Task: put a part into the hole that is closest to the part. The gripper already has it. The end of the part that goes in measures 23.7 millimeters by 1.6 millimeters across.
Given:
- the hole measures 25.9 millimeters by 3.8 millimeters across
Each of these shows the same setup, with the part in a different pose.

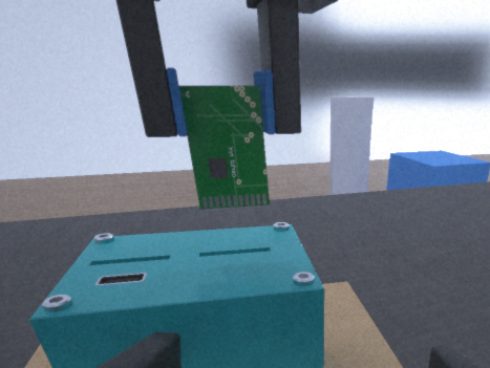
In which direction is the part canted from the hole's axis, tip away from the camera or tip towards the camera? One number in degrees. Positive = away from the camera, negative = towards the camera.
-2
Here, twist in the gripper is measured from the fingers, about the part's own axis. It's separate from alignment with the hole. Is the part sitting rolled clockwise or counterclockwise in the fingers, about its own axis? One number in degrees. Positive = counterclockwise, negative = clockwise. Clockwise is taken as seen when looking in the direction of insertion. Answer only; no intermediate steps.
-7
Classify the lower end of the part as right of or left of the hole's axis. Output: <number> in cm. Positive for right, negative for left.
0.2
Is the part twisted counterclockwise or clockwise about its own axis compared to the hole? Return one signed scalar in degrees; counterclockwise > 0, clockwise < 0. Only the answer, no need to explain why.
-1
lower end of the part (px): [235, 206]

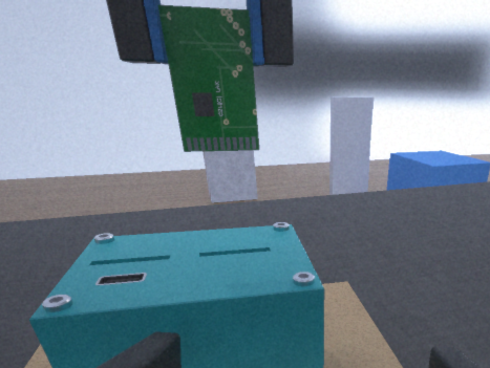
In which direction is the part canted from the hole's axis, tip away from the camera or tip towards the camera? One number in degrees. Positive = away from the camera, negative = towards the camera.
0
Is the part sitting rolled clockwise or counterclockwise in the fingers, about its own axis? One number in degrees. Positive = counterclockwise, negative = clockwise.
0
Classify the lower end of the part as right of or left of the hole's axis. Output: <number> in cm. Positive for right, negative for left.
0.0
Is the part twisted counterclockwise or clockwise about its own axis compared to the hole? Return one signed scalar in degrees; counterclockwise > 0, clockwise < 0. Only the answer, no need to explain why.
0
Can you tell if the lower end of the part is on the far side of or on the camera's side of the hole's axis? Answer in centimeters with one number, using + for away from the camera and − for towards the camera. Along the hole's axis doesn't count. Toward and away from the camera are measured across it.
0.0
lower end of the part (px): [222, 150]

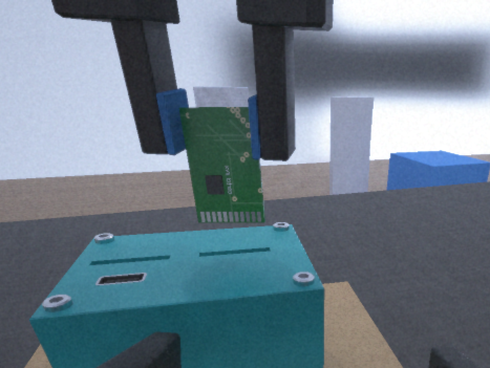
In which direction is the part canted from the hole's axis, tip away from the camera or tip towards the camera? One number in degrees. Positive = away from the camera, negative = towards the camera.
-4
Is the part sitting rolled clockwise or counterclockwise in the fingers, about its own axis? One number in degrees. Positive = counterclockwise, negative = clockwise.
3
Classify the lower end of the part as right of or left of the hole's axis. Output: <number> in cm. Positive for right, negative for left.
0.0
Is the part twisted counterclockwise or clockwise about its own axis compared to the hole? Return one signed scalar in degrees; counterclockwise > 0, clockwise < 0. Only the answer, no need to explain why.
-15
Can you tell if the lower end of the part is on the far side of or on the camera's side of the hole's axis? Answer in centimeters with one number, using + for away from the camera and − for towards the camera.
0.0
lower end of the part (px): [232, 222]

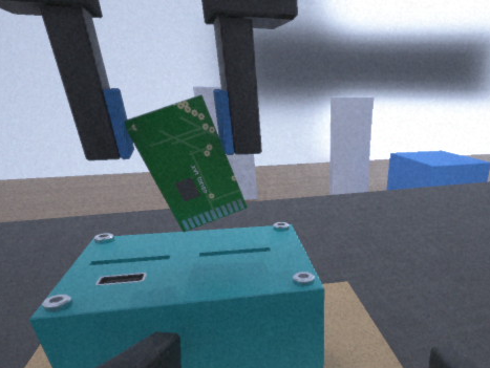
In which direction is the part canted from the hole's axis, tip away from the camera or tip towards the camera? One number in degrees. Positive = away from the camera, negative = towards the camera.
7
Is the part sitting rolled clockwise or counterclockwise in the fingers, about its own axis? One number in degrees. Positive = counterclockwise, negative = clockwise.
1
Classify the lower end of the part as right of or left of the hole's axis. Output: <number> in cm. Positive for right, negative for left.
-0.5
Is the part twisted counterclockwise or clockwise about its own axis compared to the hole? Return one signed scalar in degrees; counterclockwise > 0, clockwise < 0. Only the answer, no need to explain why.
6
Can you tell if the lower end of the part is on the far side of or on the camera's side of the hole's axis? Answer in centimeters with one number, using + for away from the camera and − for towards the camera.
0.0
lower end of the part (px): [215, 219]

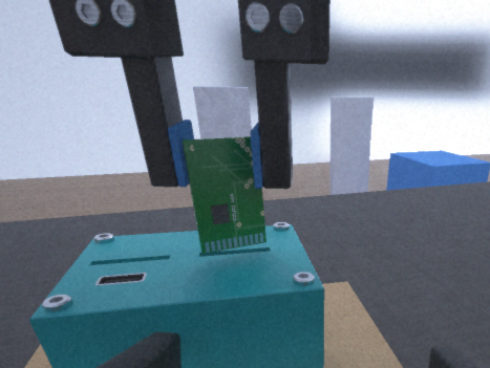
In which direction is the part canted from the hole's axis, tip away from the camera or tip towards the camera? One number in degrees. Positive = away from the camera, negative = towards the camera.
0
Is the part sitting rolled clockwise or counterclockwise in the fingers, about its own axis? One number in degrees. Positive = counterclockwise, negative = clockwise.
28
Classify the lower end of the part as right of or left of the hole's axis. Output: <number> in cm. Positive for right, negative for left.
0.0
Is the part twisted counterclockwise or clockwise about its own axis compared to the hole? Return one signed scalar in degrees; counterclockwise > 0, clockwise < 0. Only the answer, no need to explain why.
16
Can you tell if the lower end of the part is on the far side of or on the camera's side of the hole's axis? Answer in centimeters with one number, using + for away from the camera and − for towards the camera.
-0.3
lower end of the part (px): [235, 247]

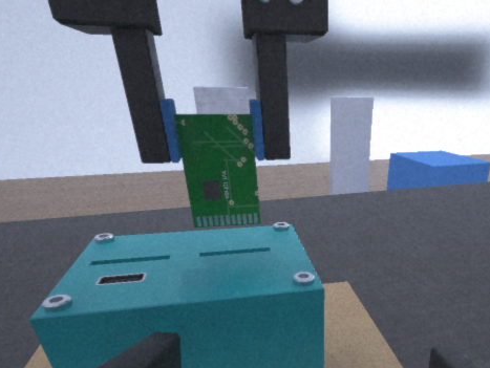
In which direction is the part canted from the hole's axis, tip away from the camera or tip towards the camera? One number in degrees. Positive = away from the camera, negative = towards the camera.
0
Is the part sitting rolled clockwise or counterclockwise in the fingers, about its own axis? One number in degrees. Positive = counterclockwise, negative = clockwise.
0
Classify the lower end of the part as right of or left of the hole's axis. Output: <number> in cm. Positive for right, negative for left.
-0.1
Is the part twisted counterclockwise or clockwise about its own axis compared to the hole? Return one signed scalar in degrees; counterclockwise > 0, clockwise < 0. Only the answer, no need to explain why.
0
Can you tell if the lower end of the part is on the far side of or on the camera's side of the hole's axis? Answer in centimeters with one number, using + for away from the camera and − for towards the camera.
0.4
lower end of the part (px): [228, 225]

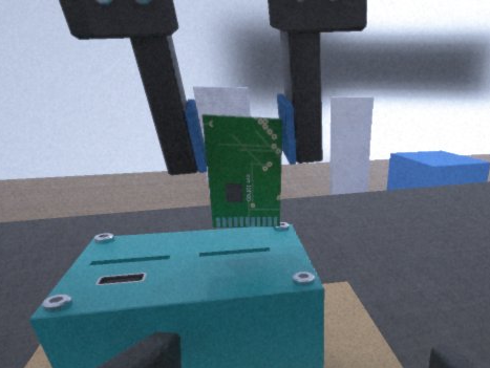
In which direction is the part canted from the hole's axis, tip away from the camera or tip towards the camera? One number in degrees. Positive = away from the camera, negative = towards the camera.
9
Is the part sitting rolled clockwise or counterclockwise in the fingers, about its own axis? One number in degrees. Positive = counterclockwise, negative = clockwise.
0
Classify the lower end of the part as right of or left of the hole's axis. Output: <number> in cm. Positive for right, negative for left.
0.5
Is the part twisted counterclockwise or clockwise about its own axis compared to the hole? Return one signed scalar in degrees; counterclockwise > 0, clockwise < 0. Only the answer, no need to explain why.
1
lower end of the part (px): [247, 226]

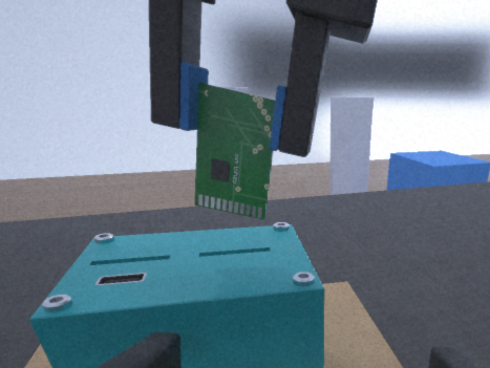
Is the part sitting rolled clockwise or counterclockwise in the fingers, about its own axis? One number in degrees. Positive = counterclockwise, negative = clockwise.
0
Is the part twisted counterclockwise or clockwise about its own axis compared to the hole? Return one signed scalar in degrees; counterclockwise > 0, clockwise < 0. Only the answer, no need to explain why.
-16
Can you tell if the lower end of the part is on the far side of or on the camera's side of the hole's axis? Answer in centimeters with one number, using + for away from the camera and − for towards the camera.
-0.4
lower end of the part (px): [230, 212]
